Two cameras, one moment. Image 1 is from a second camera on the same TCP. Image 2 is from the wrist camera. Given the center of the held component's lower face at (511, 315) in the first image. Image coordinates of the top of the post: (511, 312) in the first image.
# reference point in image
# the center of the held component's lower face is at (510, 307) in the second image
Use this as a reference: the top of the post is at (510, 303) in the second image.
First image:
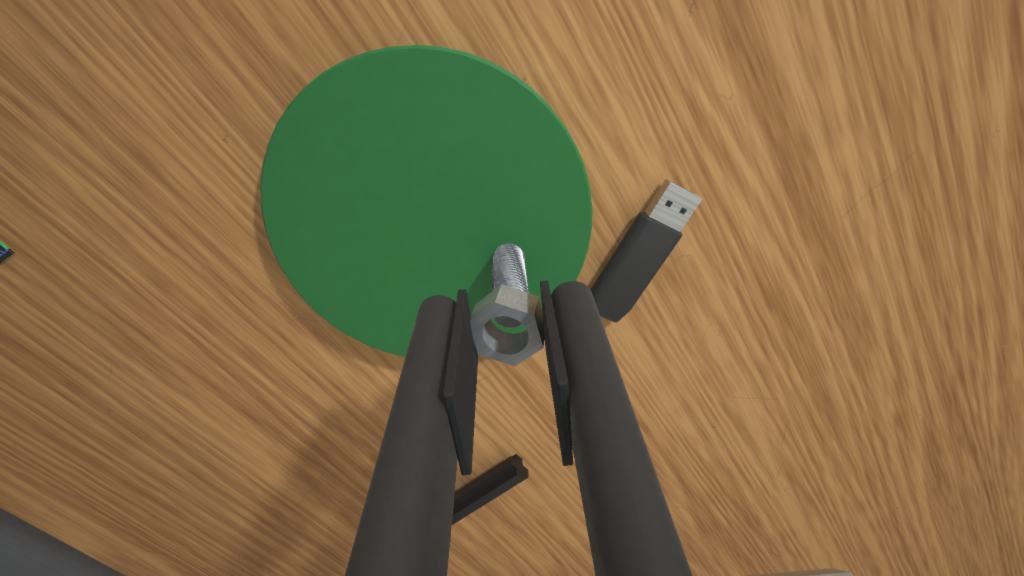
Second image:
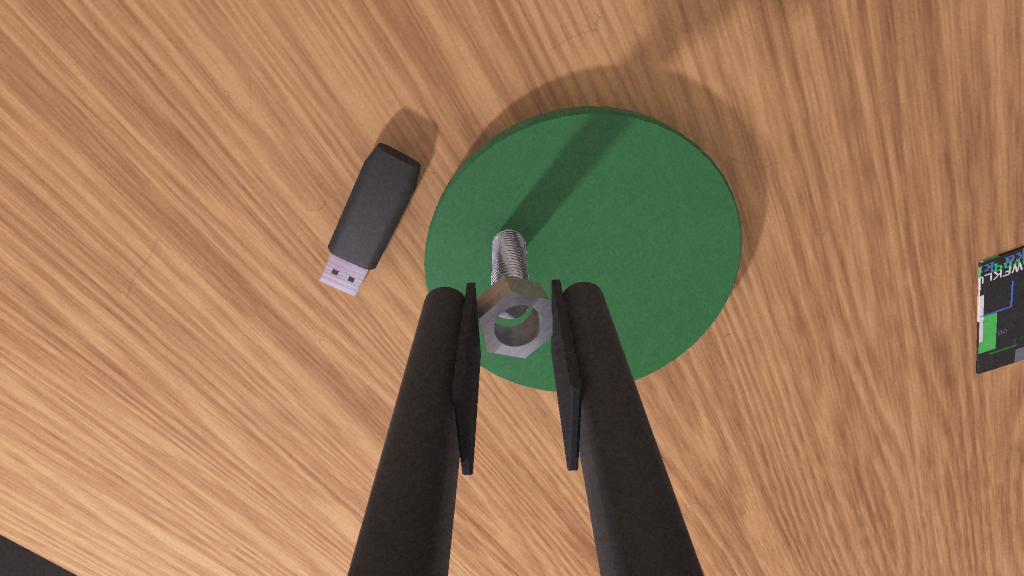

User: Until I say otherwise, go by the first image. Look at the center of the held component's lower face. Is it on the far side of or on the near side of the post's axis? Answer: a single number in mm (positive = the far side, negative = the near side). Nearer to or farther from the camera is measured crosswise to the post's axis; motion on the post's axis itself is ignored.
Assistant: -0.1
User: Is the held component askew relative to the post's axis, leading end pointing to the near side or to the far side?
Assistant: near side
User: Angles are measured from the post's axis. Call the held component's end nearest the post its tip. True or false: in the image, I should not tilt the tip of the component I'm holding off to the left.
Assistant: False
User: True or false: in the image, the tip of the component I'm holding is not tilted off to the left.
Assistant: True
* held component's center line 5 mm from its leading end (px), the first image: (507, 327)
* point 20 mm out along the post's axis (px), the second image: (511, 355)
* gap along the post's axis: 1.6 mm
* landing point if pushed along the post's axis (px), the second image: (510, 303)
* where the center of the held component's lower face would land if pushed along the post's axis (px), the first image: (511, 312)
